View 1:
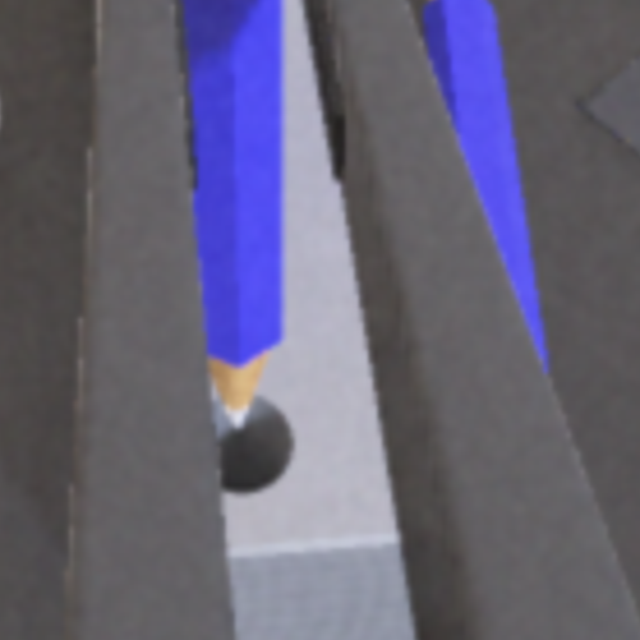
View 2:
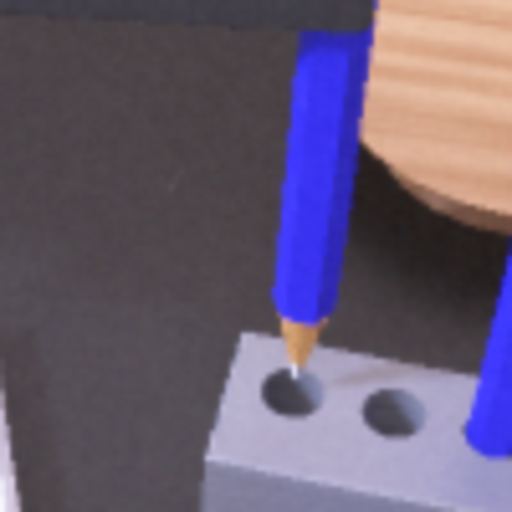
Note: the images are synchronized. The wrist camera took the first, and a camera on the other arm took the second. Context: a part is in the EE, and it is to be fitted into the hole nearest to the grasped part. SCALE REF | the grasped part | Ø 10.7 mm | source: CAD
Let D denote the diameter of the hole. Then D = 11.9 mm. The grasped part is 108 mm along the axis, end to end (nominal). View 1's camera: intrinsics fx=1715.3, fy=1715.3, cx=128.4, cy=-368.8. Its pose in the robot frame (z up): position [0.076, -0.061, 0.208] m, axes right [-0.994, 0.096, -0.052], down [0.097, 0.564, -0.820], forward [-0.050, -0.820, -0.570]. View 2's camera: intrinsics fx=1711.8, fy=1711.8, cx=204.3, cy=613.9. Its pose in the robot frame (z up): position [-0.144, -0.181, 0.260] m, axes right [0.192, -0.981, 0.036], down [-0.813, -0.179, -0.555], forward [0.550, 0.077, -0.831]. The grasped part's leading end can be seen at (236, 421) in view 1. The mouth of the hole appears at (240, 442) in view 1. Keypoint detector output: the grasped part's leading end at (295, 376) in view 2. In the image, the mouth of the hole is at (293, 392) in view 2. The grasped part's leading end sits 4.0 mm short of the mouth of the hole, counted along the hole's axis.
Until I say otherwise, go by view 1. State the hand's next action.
It's lined up and straight, so slide it straight in.
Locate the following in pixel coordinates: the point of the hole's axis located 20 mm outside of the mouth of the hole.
(237, 337)
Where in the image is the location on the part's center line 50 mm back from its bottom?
(229, 123)
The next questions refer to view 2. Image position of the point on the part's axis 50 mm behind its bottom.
(321, 161)
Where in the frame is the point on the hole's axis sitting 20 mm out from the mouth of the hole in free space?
(302, 315)
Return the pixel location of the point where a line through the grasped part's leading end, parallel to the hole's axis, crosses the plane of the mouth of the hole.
(294, 391)
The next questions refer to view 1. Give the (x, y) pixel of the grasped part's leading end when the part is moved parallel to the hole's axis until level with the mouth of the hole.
(237, 441)
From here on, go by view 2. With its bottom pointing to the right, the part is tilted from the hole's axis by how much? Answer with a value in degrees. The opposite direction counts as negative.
0
